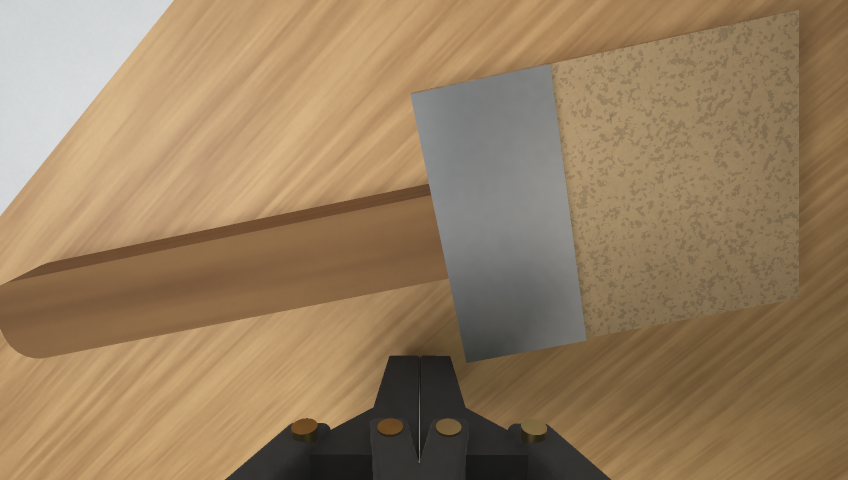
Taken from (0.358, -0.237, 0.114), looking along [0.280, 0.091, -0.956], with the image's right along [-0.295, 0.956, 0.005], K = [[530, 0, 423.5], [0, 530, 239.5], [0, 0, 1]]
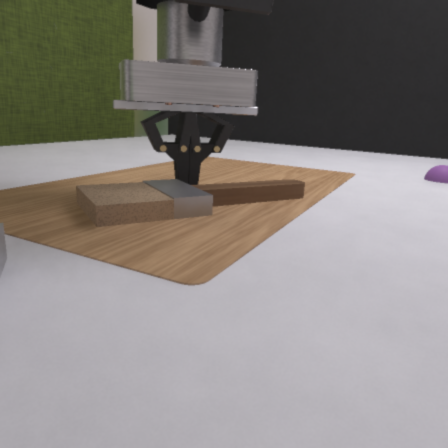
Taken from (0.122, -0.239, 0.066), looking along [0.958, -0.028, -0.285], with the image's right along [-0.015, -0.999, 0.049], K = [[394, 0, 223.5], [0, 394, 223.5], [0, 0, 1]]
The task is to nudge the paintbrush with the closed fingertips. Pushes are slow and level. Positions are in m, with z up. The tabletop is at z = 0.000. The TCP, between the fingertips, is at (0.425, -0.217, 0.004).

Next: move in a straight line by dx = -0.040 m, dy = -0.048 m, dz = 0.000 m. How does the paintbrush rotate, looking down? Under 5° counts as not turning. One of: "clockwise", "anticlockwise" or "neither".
clockwise

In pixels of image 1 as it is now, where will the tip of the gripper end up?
(254, 166)

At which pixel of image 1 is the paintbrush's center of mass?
(470, 223)

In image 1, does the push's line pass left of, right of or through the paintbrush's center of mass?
Left of it

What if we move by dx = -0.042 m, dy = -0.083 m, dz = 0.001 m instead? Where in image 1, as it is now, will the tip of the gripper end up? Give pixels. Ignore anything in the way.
(79, 104)

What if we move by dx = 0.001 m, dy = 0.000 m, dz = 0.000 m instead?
(418, 389)
